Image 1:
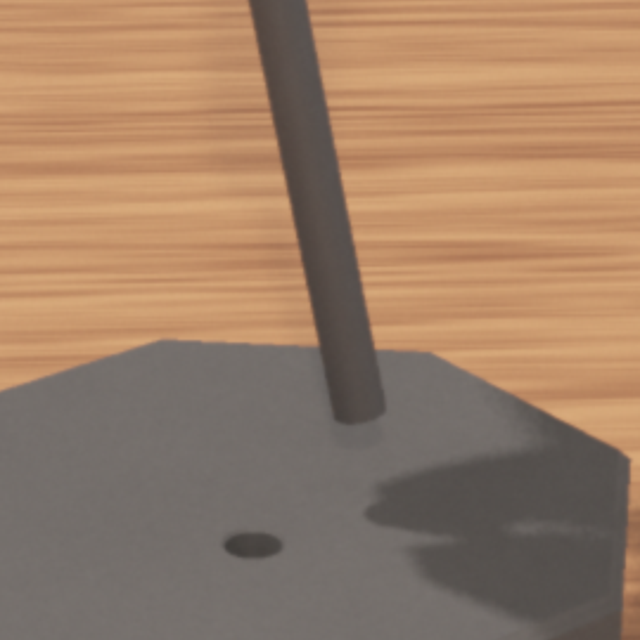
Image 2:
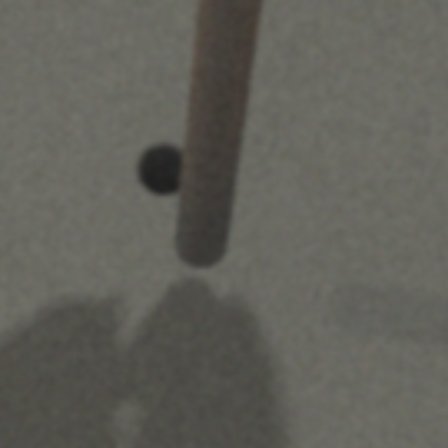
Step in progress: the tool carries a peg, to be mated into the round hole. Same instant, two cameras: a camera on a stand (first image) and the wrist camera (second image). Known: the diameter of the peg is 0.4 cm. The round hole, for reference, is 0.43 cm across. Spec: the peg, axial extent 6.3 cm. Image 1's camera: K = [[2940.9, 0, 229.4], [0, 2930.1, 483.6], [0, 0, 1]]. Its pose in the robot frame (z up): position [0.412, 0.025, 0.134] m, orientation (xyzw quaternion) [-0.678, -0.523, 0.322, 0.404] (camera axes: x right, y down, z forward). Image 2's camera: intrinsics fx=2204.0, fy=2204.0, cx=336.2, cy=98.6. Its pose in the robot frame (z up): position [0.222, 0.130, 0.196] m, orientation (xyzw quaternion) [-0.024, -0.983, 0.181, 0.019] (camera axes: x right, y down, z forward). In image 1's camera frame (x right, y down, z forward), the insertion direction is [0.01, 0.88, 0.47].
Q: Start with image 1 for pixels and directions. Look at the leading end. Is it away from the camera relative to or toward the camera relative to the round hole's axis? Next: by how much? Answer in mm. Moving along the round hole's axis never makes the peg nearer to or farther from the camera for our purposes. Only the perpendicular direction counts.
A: Away, 5.2 mm
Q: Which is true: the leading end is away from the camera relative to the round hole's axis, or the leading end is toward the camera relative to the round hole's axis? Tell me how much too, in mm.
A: Away, 5.2 mm
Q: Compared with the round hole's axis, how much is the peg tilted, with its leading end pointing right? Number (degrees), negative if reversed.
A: 11
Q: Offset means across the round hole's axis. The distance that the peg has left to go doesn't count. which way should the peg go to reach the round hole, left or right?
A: left
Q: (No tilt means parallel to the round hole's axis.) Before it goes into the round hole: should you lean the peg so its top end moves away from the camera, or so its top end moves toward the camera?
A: toward
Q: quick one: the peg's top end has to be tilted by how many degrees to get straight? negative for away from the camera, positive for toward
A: +2°
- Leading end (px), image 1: (360, 412)
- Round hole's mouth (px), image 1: (253, 543)
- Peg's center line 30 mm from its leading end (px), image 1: (283, 28)
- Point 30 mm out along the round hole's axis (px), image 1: (249, 164)
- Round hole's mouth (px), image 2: (164, 169)
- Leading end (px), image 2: (201, 244)
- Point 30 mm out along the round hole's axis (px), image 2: (144, 23)
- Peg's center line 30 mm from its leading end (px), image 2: (226, 30)
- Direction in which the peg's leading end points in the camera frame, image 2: [-0.11, 0.51, 0.85]
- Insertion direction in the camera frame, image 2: [-0.03, 0.36, 0.93]
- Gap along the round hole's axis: 8.2 mm
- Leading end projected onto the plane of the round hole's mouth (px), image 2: (204, 275)
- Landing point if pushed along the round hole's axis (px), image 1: (359, 509)
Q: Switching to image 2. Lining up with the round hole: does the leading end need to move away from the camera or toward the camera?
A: Away
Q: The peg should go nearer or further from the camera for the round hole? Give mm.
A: Further, 9.2 mm.
